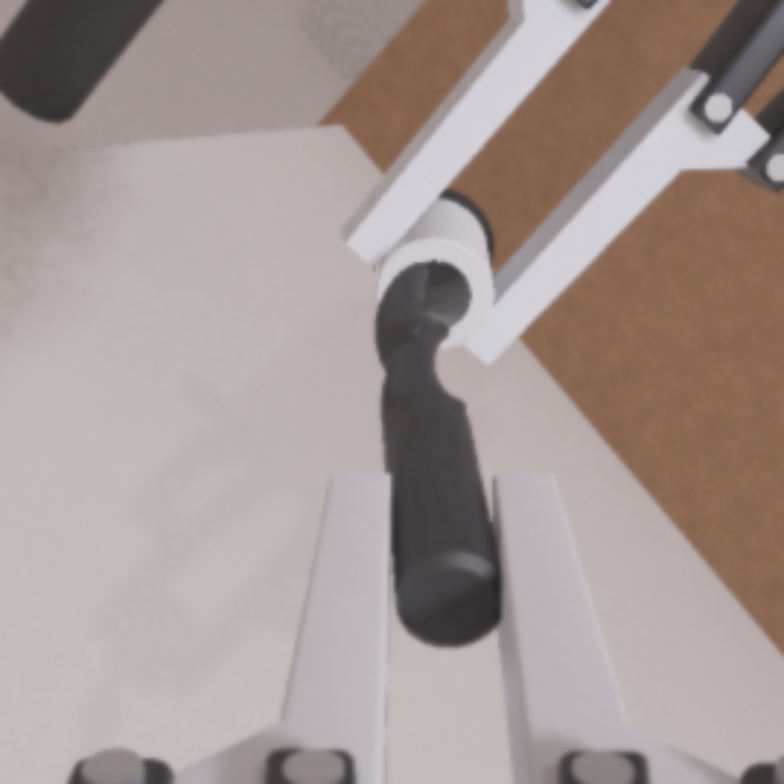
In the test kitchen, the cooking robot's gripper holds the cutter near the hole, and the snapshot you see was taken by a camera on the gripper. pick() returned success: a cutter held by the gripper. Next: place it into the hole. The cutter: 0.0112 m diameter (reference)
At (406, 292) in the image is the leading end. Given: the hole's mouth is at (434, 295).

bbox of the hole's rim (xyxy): [397, 260, 471, 330]
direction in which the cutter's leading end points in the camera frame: [-0.03, -0.38, 0.93]
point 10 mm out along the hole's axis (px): (435, 316)
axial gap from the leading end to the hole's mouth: 11 mm
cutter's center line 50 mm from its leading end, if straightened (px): (405, 419)
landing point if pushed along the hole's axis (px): (406, 271)
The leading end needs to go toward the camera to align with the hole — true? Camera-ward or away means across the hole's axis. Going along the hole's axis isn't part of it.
no
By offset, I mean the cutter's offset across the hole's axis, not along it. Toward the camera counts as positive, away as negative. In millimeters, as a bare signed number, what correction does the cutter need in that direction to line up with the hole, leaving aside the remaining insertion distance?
-4
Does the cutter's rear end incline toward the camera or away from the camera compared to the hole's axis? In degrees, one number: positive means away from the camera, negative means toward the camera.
0.2
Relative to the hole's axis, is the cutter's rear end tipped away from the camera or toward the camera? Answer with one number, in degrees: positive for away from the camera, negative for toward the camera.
0.2
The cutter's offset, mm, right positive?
-5 mm
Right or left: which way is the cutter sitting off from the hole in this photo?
left
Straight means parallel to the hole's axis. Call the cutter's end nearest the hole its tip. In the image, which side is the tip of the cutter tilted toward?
Left
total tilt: 2.8 deg
